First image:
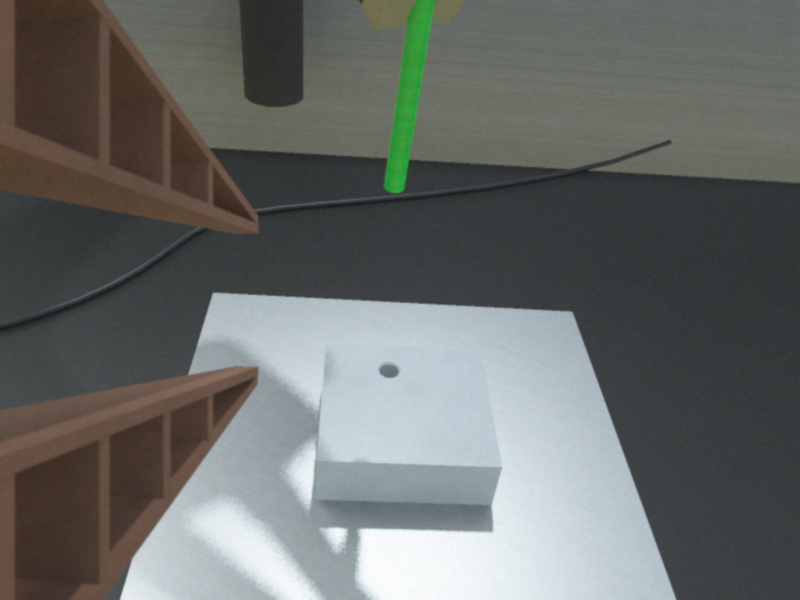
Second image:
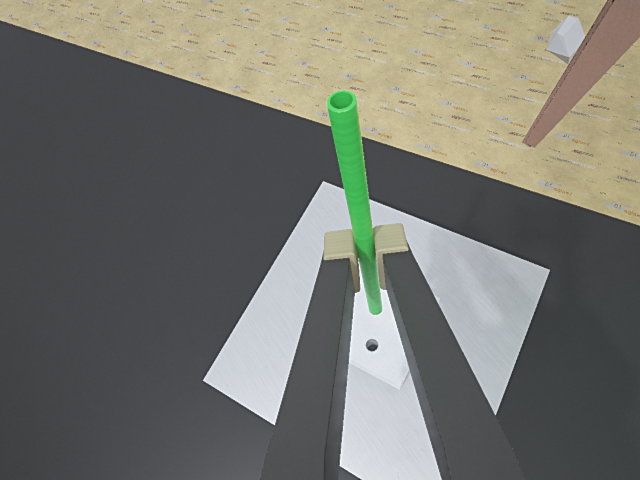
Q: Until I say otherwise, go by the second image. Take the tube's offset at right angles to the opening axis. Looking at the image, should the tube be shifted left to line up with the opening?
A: Yes
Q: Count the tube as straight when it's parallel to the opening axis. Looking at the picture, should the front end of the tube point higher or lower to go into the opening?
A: higher
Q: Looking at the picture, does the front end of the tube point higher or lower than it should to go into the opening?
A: lower
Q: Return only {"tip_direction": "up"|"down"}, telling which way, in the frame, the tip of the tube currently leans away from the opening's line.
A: {"tip_direction": "down"}
